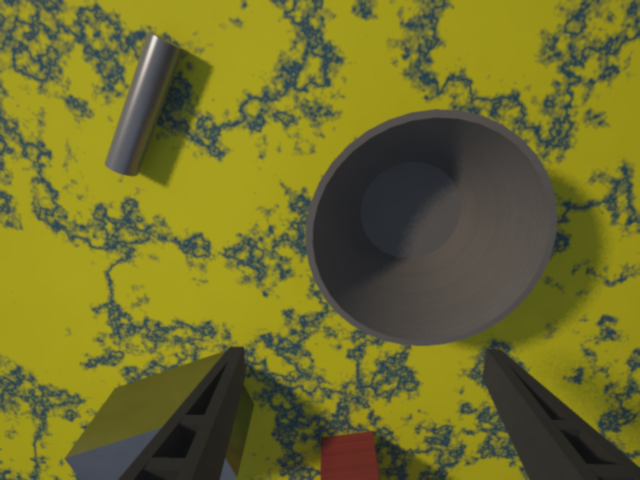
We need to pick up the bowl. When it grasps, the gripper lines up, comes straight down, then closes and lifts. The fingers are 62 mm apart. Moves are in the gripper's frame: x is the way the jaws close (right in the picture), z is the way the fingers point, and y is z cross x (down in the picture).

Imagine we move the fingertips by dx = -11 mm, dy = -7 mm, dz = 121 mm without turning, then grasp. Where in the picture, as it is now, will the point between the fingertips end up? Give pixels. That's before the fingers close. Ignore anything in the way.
(324, 211)

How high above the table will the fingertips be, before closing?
32 mm

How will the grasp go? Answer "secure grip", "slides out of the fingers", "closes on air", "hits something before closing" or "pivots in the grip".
pivots in the grip

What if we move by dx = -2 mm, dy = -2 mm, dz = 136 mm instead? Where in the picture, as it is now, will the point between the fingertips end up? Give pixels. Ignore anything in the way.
(341, 213)

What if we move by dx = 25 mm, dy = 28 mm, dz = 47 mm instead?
(415, 349)
